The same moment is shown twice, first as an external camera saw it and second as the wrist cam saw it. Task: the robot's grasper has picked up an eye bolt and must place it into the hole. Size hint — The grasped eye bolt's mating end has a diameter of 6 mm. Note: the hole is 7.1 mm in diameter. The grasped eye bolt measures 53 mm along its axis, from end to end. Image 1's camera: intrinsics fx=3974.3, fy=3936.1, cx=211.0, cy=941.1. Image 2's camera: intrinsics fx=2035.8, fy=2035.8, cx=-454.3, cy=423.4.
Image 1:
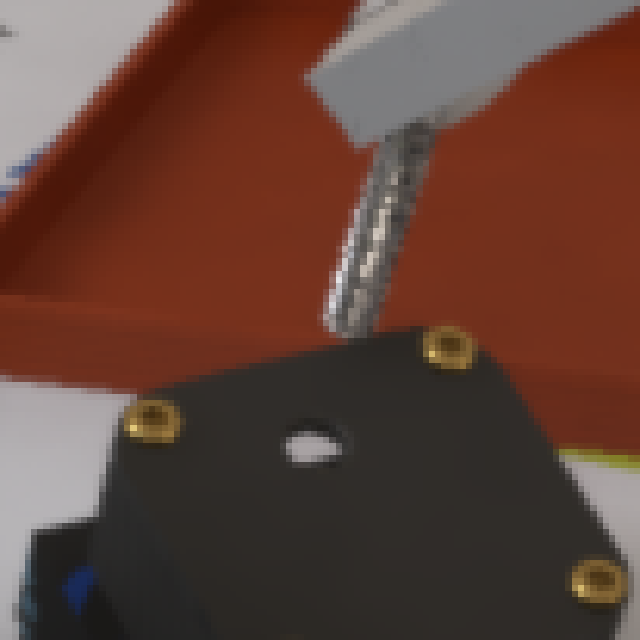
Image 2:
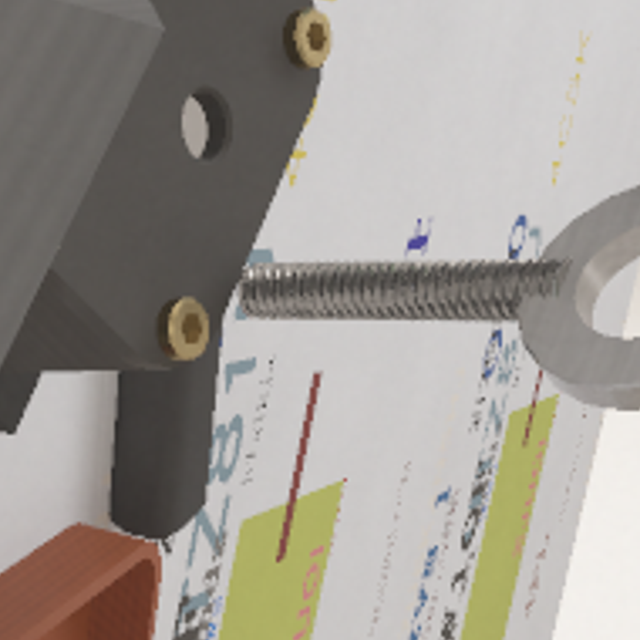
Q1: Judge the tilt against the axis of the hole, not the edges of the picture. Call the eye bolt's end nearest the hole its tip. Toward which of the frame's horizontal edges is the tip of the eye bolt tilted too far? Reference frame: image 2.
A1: Toward the top edge
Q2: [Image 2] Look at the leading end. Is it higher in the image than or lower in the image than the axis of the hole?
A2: Lower
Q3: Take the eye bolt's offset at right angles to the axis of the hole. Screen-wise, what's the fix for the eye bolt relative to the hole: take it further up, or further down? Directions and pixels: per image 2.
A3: Take it further up on the screen.
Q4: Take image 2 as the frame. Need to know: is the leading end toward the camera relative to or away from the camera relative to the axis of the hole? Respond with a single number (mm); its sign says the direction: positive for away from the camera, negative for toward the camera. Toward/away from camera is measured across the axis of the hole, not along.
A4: 3.8
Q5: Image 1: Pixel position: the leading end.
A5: [349, 323]
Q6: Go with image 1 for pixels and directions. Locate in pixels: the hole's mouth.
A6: [317, 442]
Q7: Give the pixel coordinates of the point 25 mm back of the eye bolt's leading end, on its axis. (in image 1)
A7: [400, 161]
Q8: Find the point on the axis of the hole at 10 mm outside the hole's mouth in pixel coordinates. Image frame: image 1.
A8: [334, 382]
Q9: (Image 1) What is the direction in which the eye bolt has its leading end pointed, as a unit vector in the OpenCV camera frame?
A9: [-0.19, 0.59, 0.78]
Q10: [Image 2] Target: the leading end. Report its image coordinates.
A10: [254, 291]
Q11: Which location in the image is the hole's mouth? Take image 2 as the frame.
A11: [207, 125]
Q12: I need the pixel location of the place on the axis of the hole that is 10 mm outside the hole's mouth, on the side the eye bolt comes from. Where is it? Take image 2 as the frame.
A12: [291, 113]
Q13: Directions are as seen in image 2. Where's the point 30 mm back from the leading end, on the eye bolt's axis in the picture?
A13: [530, 290]
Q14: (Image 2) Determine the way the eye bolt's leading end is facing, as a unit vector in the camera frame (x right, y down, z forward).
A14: [-0.56, -0.05, 0.83]
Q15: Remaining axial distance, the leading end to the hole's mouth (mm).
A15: 1.2 mm
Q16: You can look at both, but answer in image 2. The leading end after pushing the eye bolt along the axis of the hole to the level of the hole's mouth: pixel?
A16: [244, 291]
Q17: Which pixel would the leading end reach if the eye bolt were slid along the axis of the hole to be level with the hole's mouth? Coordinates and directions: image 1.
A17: [347, 331]
